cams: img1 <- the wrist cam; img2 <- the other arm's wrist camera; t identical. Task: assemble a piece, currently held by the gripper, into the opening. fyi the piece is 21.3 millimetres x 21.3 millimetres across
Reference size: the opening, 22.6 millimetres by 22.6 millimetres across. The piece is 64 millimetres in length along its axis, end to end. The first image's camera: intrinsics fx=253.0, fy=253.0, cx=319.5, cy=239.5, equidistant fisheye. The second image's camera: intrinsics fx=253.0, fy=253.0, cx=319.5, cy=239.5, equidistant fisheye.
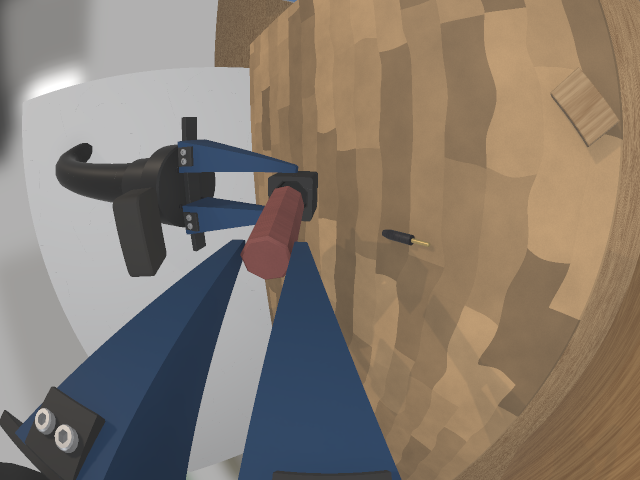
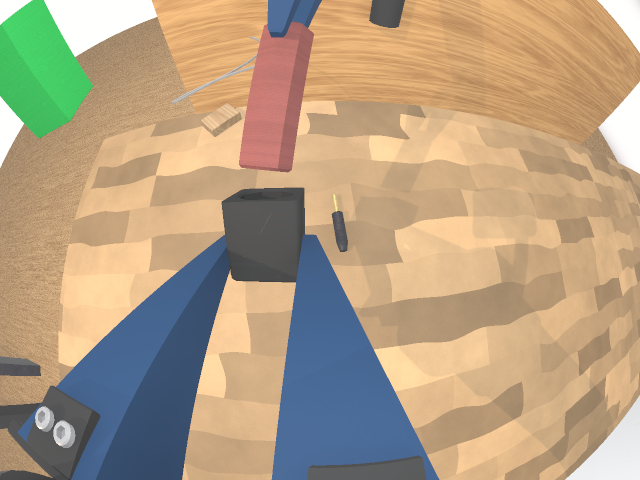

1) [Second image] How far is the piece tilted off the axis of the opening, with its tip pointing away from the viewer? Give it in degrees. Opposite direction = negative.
-3.1
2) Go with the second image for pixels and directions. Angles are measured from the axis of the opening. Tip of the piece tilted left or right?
Left
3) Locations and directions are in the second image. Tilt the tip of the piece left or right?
Right
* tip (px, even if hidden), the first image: (286, 202)
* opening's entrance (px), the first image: (289, 198)
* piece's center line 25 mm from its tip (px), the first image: (280, 219)
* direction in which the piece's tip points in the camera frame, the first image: [0.02, -0.51, 0.86]
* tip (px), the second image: (264, 169)
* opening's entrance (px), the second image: (266, 193)
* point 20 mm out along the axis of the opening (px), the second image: (264, 146)
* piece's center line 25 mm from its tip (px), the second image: (273, 110)
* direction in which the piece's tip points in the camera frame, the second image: [-0.14, 0.95, 0.27]
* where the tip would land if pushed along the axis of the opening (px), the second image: (265, 193)
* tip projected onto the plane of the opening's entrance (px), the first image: (289, 198)
